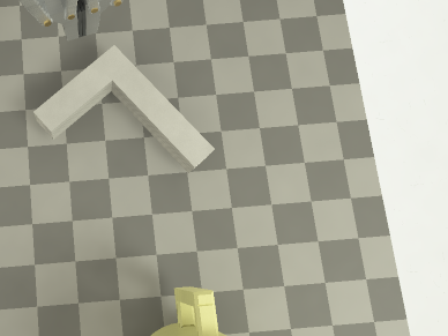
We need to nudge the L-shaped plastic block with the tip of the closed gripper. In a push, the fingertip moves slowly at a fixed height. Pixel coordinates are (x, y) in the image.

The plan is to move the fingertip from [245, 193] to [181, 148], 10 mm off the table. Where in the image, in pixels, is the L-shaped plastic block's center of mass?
[123, 106]

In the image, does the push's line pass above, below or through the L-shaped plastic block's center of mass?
Through it

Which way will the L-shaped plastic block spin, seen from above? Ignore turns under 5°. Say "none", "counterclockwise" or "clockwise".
none
